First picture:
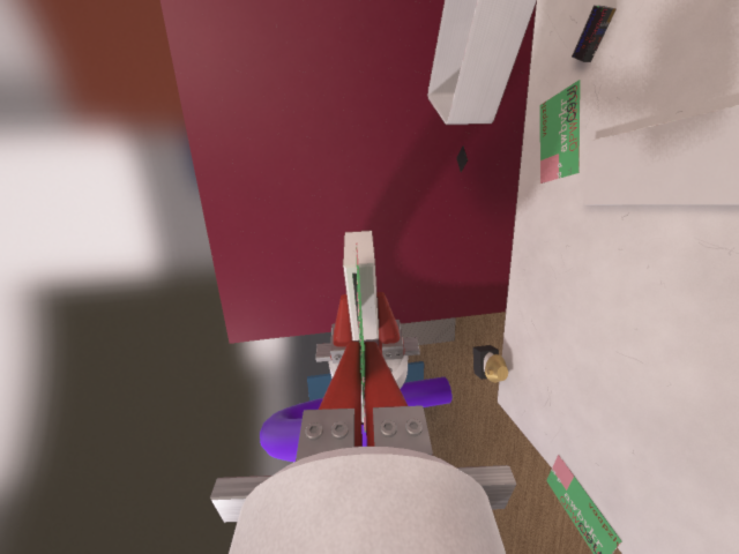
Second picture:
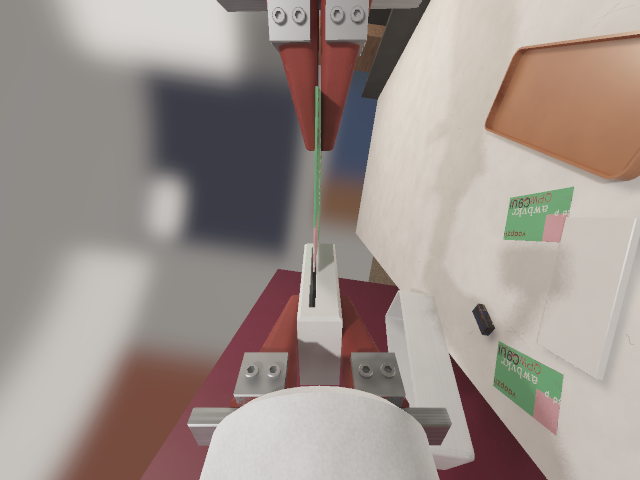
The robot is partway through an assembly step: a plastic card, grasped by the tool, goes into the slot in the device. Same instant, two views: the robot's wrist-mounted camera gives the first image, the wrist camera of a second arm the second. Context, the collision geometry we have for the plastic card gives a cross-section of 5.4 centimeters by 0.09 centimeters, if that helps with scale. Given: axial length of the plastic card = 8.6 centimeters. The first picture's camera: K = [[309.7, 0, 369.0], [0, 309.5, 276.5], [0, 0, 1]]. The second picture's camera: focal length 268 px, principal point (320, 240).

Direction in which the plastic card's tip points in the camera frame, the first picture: [-0.06, -0.55, 0.83]
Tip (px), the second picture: (316, 248)
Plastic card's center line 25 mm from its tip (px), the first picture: (359, 304)
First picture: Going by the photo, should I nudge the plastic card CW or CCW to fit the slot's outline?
Nudge it 3° CCW.
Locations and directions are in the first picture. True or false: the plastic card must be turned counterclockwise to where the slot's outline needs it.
True
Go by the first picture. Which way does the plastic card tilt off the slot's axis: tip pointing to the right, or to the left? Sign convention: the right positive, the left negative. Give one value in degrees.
-1
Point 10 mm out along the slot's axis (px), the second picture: (313, 256)
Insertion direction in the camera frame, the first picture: [-0.04, -0.58, 0.81]
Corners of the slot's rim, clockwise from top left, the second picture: (312, 246), (316, 246), (315, 307), (309, 307)
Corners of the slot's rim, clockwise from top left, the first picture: (352, 273), (356, 272), (362, 334), (358, 334)
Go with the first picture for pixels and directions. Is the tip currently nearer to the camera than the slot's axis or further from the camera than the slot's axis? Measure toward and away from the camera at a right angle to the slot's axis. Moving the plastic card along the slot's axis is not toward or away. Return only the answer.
Nearer
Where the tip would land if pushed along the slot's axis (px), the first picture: (357, 278)
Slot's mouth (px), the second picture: (313, 271)
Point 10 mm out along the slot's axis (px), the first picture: (358, 316)
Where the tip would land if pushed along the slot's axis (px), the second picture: (316, 250)
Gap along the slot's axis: 1.2 mm
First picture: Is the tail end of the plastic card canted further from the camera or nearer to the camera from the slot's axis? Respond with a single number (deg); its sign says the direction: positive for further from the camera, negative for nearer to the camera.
-2
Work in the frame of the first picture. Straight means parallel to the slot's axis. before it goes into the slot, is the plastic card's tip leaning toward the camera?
no
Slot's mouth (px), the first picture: (358, 306)
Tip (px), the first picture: (357, 280)
